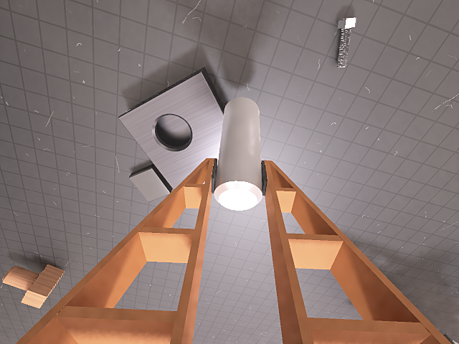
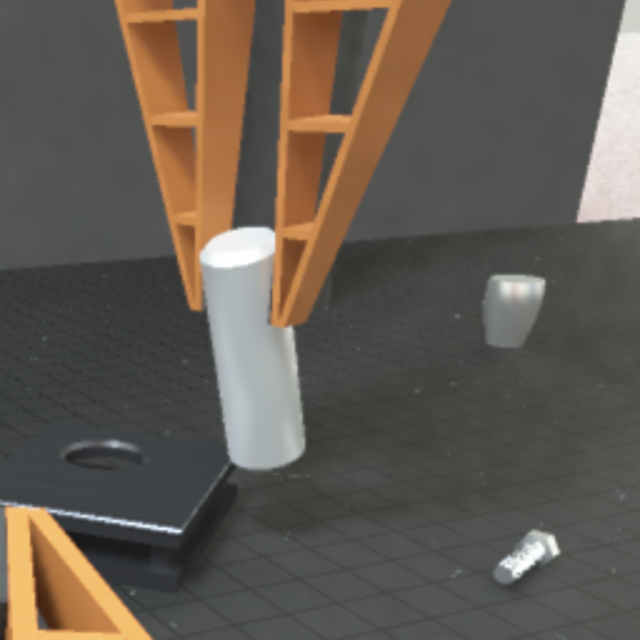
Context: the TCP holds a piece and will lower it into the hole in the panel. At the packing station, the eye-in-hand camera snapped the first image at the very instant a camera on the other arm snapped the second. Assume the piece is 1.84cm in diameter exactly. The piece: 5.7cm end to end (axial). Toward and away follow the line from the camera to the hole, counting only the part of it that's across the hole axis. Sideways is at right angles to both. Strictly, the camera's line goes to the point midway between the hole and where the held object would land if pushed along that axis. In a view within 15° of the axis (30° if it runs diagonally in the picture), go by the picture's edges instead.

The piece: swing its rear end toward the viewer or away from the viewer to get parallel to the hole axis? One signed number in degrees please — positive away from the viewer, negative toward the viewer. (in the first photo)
-17
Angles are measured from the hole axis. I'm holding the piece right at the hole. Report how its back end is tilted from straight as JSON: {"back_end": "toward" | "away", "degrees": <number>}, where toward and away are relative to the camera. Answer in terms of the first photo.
{"back_end": "away", "degrees": 17}
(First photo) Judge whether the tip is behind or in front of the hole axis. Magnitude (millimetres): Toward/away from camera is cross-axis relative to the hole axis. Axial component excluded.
In front, 29.8 mm
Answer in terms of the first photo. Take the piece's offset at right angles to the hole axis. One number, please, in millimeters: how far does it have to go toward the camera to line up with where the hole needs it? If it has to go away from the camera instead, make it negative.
-29.8 mm
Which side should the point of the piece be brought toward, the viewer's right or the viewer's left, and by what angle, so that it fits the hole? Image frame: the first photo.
The viewer's right, 4°
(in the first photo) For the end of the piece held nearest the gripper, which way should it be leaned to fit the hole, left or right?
left
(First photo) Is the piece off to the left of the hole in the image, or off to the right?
It's off to the right.
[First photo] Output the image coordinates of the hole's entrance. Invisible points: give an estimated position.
(172, 133)
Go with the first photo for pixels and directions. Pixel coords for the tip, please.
(241, 110)
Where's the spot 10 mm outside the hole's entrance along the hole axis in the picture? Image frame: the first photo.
(168, 140)
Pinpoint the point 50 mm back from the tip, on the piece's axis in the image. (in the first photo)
(238, 185)
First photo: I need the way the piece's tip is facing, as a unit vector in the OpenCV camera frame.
[0.06, -0.76, 0.64]
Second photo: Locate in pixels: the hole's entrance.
(104, 454)
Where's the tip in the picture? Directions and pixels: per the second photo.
(267, 456)
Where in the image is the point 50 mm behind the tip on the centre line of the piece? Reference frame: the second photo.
(243, 269)
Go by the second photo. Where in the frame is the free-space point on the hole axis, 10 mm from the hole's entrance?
(105, 419)
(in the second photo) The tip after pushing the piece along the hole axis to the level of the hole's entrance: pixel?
(264, 481)
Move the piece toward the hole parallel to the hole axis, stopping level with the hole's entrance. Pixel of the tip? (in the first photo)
(241, 106)
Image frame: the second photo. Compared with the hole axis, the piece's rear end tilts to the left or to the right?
Left
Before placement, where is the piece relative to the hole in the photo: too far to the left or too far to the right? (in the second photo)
It's too far to the right.
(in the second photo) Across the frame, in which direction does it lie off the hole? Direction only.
right
